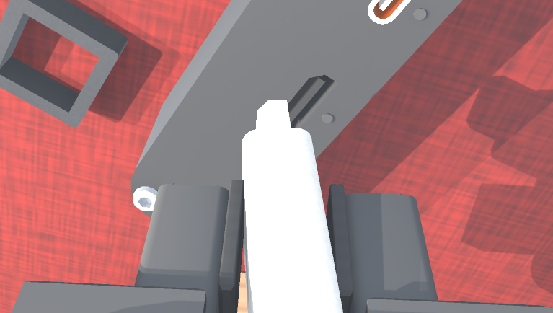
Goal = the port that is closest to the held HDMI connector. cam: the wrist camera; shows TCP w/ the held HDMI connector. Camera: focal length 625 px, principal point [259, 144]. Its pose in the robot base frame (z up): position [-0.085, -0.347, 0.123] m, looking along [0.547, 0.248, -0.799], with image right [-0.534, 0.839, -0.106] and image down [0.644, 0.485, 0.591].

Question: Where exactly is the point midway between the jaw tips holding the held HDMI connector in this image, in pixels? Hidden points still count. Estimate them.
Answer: [285, 207]

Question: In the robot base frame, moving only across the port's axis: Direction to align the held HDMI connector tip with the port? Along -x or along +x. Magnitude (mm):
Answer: +x, 1.6 mm

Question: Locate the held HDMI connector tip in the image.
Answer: [270, 133]

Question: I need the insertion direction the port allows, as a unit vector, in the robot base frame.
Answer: [0.00, 0.00, -1.00]

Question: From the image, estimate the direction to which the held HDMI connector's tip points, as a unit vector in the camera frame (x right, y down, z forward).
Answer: [-0.06, -0.68, 0.73]

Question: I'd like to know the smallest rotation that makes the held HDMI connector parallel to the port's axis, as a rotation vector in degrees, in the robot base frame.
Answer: [12, -1, 0]

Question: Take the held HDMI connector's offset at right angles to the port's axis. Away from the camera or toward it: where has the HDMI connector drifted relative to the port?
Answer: Toward it

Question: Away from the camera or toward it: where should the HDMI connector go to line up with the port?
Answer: Away from it

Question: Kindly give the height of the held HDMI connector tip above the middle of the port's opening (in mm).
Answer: 17.0 mm

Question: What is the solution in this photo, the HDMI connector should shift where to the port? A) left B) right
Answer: B

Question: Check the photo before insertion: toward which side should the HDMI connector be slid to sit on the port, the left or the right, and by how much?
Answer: The right, 5.2 mm

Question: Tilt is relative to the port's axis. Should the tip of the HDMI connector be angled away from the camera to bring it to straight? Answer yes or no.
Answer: yes

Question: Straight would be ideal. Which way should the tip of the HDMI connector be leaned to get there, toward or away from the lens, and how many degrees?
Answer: Away from the lens, 6°

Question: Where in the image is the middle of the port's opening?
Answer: [304, 103]

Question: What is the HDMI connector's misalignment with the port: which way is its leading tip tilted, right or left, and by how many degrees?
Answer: Left, 10 degrees

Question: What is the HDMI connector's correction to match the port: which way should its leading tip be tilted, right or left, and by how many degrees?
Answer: Right, 10 degrees

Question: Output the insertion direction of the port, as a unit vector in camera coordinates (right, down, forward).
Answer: [0.11, -0.59, 0.80]

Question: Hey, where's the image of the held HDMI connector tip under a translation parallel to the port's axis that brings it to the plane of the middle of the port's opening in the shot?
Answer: [278, 78]

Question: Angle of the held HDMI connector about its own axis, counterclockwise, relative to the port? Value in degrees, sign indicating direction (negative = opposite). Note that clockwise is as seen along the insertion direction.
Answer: +31

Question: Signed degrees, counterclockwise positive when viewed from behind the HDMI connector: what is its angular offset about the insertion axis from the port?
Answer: +31

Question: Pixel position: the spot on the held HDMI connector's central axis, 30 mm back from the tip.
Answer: [288, 295]
